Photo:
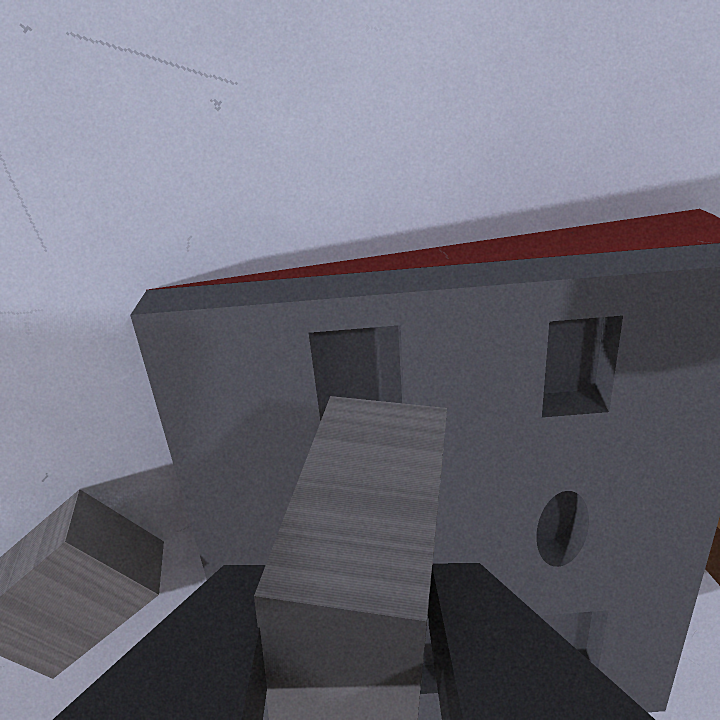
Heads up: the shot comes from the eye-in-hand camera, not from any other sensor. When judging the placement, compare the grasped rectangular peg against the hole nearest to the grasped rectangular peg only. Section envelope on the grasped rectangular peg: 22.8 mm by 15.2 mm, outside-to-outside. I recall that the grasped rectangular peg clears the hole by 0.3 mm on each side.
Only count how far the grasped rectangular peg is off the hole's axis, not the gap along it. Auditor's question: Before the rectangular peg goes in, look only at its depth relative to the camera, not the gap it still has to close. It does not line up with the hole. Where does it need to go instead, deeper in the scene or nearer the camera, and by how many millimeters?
Deeper in the scene, 4 mm

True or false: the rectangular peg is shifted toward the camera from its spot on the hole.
True

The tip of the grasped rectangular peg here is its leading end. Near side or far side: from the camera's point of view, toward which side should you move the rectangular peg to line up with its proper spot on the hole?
Far side

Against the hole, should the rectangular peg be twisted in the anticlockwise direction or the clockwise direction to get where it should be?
anticlockwise

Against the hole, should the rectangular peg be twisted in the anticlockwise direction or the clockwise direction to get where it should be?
anticlockwise

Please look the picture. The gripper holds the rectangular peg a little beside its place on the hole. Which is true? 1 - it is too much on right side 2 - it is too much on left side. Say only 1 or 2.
1

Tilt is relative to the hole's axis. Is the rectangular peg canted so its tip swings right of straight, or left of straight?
Right
